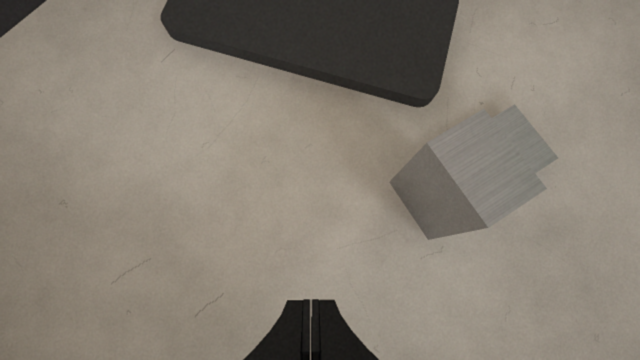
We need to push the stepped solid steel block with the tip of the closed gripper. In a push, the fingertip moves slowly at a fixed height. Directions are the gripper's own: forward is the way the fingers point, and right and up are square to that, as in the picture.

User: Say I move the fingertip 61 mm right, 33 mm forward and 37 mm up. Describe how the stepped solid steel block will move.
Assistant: It slides along with almost no turn.

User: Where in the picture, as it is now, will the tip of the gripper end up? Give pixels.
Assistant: (480, 167)

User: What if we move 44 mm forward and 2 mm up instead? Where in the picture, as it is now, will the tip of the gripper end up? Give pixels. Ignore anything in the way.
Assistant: (311, 228)

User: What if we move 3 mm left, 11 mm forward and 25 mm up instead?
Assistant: (300, 229)

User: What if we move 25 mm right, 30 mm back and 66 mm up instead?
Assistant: (486, 162)

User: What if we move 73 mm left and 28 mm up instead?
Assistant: (46, 243)
